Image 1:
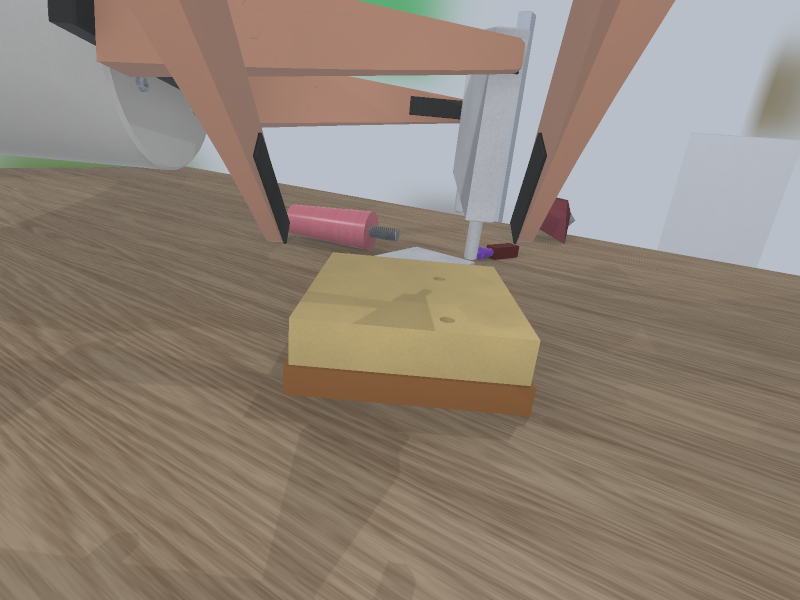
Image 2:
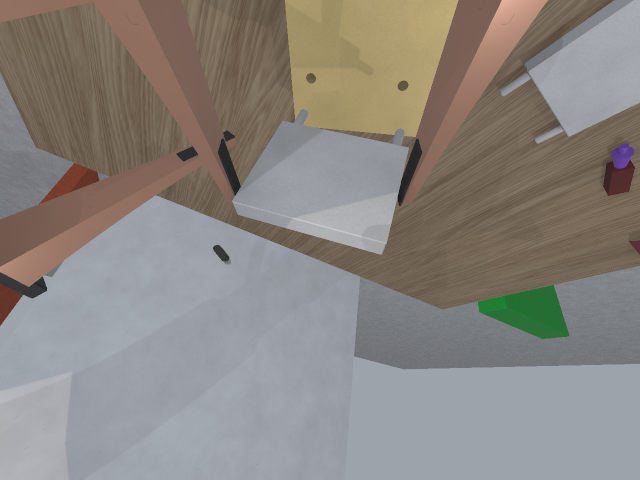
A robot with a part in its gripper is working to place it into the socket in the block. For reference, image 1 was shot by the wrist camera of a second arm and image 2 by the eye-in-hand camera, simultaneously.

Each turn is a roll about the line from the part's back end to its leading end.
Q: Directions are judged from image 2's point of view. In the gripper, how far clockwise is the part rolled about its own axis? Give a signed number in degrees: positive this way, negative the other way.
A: 0
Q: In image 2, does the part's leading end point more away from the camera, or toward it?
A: Away
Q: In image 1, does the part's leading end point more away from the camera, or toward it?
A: Away
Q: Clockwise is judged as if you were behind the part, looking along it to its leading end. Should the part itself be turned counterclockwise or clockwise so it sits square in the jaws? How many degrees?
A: 0 degrees
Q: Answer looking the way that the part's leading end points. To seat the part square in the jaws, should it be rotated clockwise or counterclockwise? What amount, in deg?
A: 0 degrees
